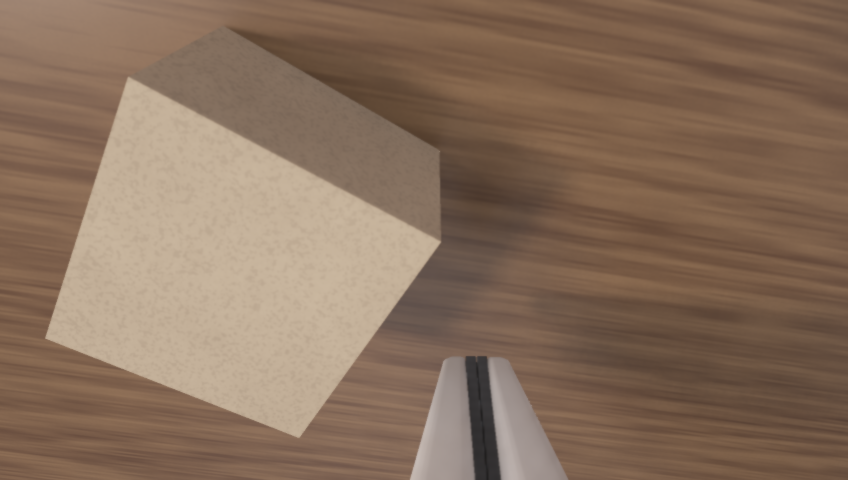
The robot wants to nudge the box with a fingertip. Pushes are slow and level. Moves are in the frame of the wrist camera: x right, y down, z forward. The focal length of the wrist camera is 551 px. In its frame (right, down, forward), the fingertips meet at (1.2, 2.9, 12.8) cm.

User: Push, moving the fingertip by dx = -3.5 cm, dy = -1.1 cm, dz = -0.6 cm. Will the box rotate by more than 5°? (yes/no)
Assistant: yes
